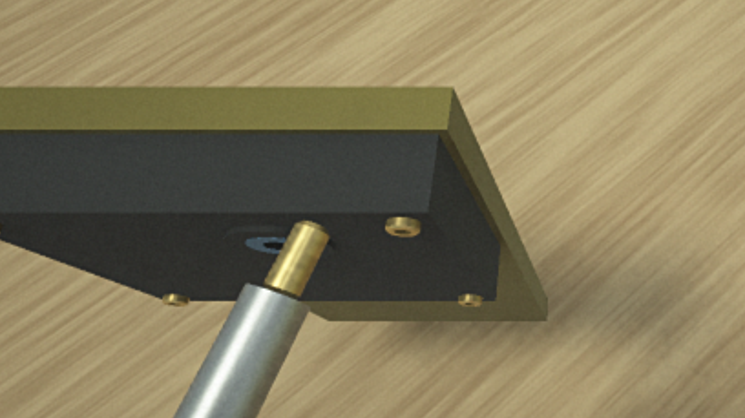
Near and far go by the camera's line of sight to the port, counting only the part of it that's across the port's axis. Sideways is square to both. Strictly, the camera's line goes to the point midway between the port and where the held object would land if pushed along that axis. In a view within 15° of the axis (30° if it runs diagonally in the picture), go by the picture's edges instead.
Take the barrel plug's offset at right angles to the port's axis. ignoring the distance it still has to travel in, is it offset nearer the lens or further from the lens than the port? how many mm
nearer the lens, 31 mm
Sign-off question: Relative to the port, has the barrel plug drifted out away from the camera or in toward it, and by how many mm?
In toward the camera, 31 mm
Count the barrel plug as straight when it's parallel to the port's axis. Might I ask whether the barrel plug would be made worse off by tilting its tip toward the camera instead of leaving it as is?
Yes
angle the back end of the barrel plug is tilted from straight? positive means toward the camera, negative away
-7°
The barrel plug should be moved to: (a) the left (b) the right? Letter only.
a
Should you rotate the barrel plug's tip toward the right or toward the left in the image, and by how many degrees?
Toward the left, 15°
